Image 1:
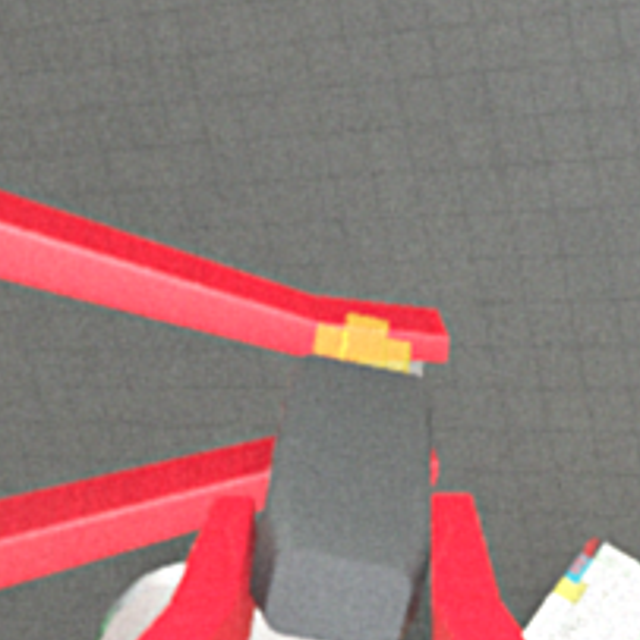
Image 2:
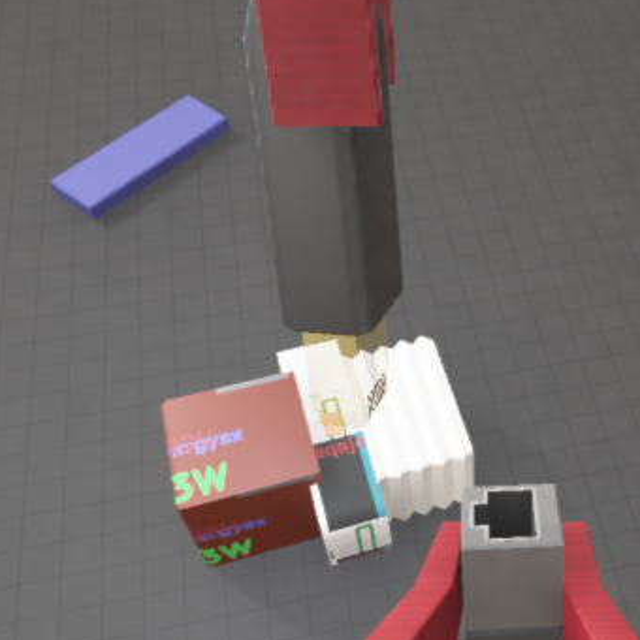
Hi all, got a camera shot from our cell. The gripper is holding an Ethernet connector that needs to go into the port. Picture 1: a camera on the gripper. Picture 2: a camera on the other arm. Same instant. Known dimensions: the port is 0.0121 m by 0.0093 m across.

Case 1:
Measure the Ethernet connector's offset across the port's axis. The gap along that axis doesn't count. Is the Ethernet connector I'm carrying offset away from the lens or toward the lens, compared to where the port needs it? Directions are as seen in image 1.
It's offset toward the lens.

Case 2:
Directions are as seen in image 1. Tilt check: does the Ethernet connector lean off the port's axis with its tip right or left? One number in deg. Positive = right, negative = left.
0

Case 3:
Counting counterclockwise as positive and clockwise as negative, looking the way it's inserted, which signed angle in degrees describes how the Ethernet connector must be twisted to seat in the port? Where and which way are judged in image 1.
13°

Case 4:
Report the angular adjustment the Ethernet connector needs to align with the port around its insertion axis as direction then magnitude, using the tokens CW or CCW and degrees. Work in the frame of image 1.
CCW 13
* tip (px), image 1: (358,356)
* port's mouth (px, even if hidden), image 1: (368,437)
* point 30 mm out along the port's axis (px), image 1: (361,546)
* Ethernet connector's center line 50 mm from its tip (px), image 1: (340,565)
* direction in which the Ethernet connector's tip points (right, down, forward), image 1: [-0.01, -0.34, 0.94]
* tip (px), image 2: (356,405)
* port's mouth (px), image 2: (511,513)
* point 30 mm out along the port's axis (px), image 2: (507,338)
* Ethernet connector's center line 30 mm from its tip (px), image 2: (334,201)
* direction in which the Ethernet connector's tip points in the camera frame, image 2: [-0.01, 0.88, 0.48]
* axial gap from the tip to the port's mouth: 20.1 mm
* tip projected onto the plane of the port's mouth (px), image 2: (368,520)
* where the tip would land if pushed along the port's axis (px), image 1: (363,297)

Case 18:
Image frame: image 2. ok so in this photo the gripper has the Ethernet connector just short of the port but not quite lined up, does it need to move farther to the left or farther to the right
farther to the right

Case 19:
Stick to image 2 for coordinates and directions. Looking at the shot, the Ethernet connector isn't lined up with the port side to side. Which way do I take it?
Right
